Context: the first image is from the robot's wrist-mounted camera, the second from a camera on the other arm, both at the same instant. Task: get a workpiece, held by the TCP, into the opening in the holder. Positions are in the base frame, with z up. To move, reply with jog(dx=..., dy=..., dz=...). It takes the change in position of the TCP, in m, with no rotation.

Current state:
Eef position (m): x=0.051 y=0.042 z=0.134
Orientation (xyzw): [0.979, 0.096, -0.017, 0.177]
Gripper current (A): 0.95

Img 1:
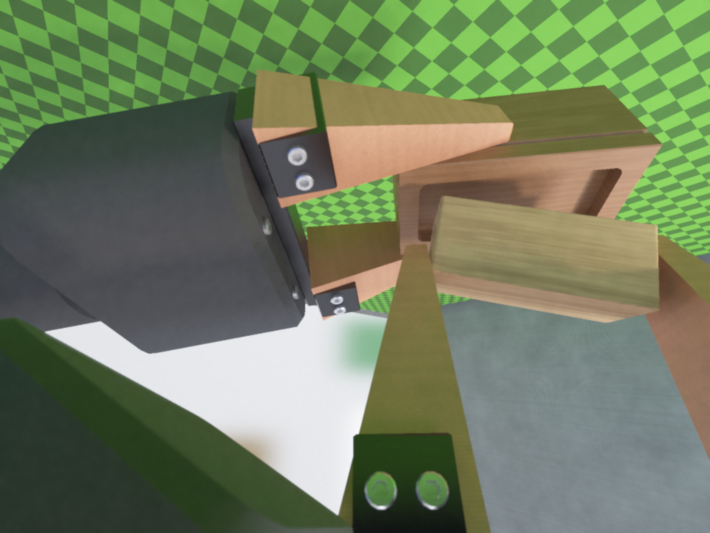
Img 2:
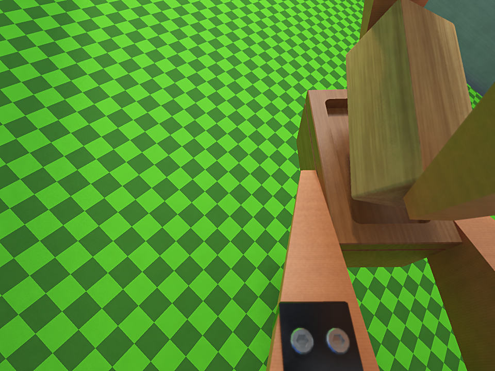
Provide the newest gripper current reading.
0.95 A
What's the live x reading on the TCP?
0.051
